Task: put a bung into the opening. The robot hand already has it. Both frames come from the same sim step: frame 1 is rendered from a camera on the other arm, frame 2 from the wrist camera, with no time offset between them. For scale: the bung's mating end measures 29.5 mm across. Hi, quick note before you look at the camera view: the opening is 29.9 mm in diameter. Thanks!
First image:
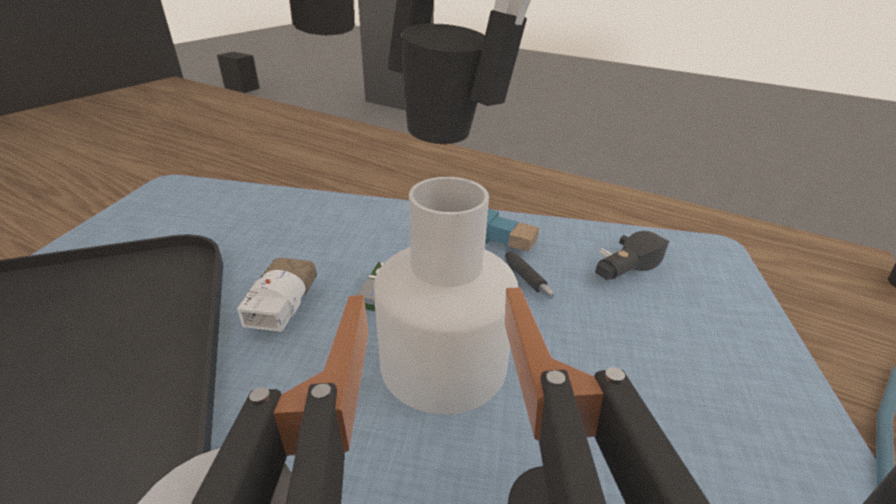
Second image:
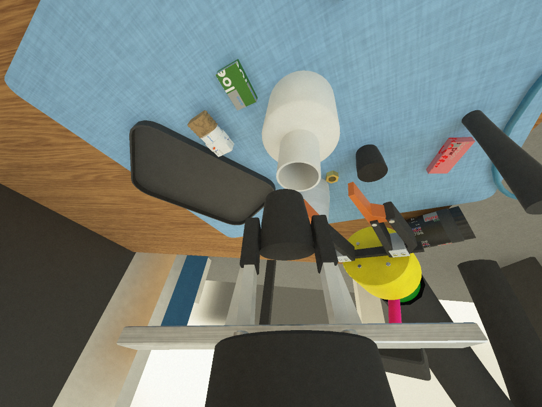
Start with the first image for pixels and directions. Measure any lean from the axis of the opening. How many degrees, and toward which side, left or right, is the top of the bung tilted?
4 degrees, right
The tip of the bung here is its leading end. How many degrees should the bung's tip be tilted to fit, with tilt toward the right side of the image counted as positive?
4°
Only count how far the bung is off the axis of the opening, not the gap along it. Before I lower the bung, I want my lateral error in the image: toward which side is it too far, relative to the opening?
The left.
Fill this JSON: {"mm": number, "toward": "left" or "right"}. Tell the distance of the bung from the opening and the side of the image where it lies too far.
{"mm": 4.9, "toward": "left"}
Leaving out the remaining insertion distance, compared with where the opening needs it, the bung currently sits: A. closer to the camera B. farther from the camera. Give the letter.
B
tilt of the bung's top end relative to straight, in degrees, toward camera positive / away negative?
+6°
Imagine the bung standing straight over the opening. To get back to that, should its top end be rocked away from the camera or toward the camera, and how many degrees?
Away from the camera, 6 degrees.
